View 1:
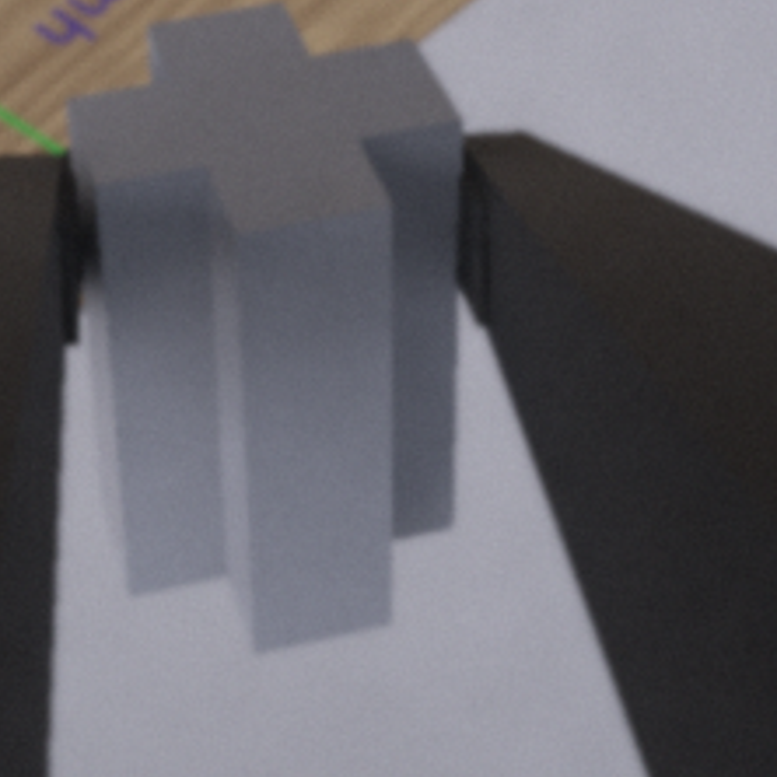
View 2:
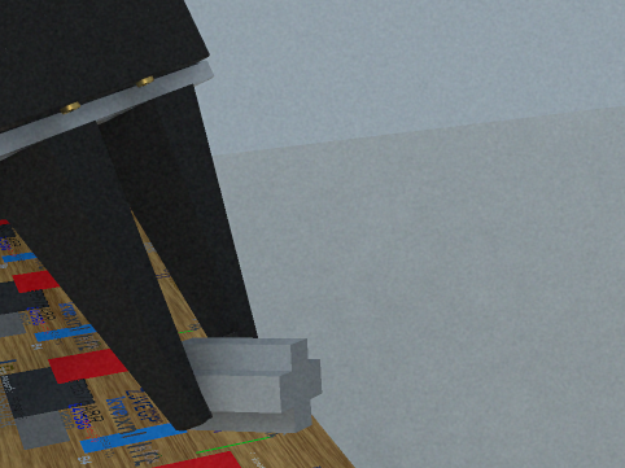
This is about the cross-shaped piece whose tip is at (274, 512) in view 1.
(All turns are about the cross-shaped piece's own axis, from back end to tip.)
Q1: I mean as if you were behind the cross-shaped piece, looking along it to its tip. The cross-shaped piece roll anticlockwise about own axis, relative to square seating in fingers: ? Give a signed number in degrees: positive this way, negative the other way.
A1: +11

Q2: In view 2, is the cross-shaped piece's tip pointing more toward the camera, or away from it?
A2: toward

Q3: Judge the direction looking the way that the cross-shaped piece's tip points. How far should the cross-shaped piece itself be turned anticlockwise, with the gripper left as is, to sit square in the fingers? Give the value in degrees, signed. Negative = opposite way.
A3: -11

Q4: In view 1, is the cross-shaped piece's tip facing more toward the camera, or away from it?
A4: away
